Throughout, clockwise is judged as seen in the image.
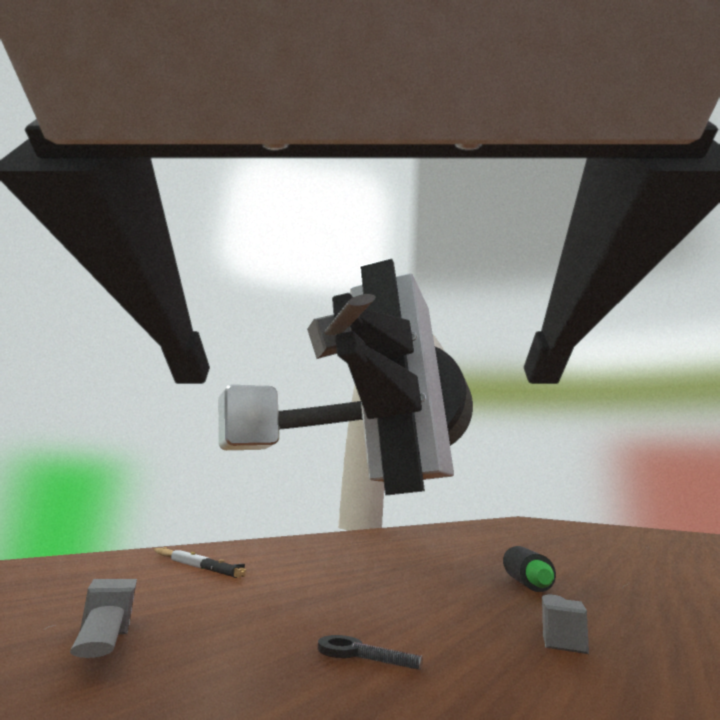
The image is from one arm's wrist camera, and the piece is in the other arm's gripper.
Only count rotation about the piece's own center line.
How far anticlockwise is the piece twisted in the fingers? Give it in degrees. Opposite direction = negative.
15

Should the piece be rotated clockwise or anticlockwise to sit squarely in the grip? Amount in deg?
15° clockwise
